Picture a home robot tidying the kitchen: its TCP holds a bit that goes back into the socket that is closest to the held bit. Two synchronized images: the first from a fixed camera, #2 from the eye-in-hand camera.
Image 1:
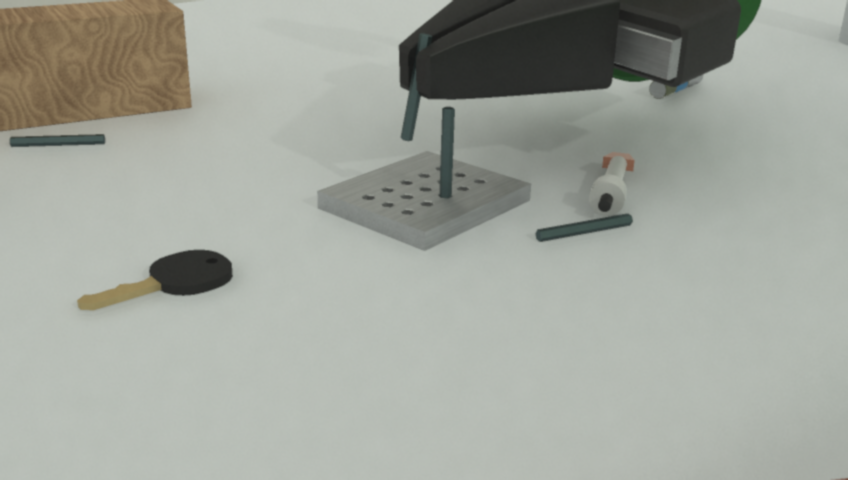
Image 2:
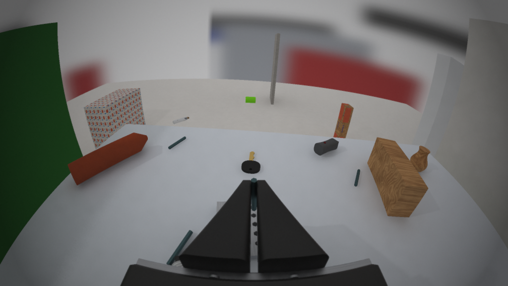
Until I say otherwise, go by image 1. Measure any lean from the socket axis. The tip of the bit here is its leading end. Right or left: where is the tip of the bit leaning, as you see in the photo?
left
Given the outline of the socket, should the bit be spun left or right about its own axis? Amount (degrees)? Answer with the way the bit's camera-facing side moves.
Can't tell exactly from this view: probably between 25 deg left and 12 deg right. A closer look or another angle would help.
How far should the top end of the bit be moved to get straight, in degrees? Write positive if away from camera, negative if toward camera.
-4°
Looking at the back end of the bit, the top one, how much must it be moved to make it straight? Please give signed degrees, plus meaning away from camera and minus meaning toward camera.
-4°
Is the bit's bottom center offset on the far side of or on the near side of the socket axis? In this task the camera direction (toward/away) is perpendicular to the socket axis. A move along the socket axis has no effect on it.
near side
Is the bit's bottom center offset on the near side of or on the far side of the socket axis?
near side
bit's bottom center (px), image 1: (406, 139)
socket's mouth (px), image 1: (406, 182)
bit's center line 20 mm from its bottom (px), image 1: (416, 87)
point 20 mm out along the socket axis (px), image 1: (407, 133)
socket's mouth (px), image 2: (255, 224)
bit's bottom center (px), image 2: (254, 209)
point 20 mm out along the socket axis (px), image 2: (256, 210)
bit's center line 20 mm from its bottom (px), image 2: (254, 195)
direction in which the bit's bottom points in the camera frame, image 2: [0.00, 0.78, 0.63]
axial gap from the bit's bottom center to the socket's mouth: 0.0184 m
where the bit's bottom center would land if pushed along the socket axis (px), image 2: (252, 221)
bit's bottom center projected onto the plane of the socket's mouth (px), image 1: (405, 185)
